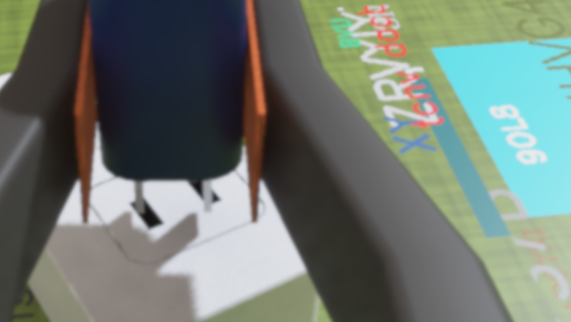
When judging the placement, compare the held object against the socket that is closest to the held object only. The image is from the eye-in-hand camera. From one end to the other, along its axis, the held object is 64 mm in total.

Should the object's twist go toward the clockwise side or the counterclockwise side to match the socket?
counterclockwise
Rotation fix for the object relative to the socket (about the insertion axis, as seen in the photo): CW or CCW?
CCW
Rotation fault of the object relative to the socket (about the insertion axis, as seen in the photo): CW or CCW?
CW
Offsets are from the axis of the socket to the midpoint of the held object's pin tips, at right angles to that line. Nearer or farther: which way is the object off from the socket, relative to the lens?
Nearer
